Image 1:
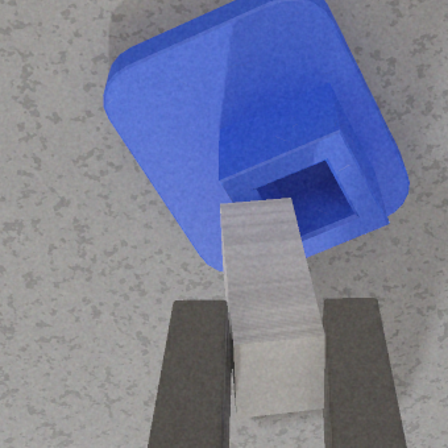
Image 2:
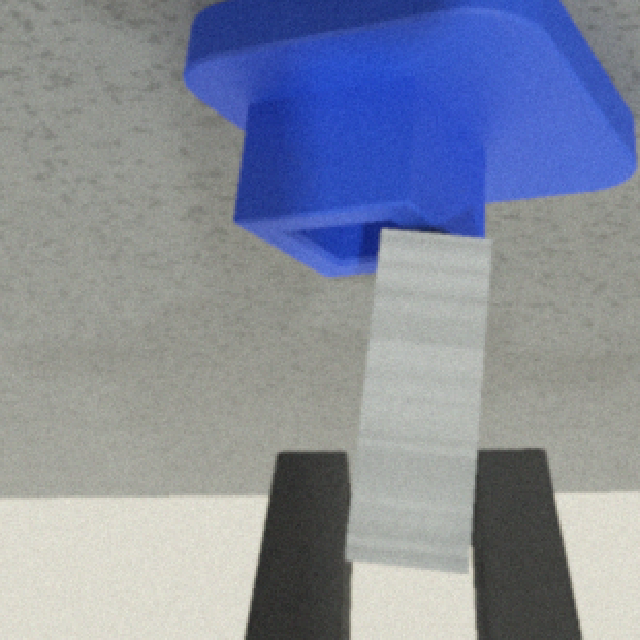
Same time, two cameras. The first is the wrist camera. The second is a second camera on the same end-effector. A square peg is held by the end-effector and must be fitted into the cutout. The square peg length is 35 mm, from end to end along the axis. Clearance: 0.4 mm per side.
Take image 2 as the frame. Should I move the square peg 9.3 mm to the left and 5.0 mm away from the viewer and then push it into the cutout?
No. Swing the square peg's back end 3 degrees to the right and 6 degrees toward the viewer, pivoting on its tip. Twist it 24 degrees anticlockwise, as seen from its back end. Then make that move, and guide it straight in.
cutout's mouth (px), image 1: [306, 204]
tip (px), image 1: [256, 231]
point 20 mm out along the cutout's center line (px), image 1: [318, 284]
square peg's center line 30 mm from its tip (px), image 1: [275, 349]
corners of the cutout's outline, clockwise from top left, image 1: [256, 191], [325, 162], [355, 216], [287, 244]
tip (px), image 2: [436, 245]
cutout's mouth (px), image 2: [363, 244]
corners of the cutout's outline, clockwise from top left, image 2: [288, 232], [388, 221], [434, 255], [340, 264]
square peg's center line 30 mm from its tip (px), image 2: [411, 509]
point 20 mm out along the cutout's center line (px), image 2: [352, 406]
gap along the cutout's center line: 1.3 mm
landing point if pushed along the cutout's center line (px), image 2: [436, 235]
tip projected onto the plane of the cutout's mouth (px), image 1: [256, 226]
